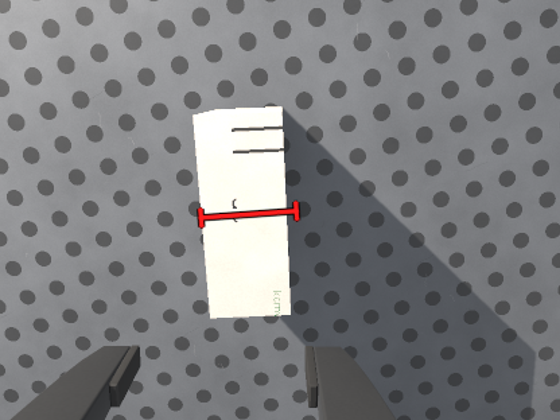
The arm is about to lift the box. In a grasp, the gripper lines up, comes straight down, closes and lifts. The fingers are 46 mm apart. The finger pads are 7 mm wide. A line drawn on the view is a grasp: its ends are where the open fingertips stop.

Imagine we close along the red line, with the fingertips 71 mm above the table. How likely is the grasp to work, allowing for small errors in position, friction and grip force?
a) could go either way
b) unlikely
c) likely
c
